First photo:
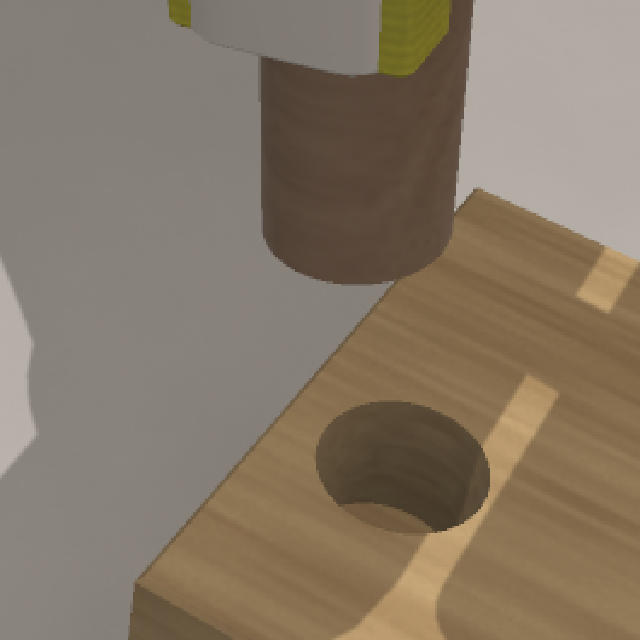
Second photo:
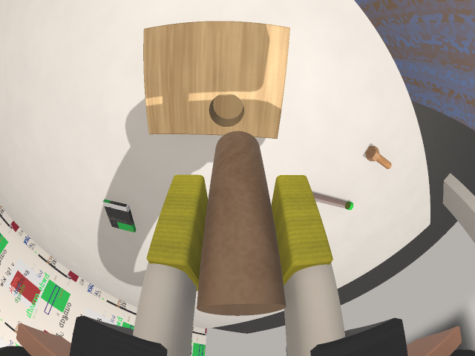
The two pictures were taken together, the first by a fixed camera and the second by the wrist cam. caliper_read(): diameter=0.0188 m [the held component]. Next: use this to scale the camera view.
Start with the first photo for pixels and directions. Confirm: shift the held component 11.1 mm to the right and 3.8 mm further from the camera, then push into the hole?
No. Swing the held component's tail end 8° to the right, pivoting on its leading end. Then make that move, and guide it straight in.
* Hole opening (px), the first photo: (403, 465)
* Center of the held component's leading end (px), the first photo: (356, 223)
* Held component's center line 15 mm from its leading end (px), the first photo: (362, 91)
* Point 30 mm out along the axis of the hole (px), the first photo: (458, 272)
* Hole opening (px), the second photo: (226, 110)
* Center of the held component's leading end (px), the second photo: (237, 150)
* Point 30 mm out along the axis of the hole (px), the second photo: (222, 124)
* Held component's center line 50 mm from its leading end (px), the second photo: (240, 268)
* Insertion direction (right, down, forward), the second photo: [0.00, -0.54, 0.84]
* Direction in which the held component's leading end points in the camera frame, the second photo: [-0.01, -0.66, 0.76]
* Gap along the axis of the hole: 36.4 mm
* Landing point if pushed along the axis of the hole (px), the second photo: (237, 125)
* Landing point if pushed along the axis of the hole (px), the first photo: (303, 466)
